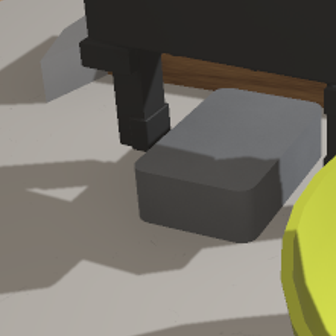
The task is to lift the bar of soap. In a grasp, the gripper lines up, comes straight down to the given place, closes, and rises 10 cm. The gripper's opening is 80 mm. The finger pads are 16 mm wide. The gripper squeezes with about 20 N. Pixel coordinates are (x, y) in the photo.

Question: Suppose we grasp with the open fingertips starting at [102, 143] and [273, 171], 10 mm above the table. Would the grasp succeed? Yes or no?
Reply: No
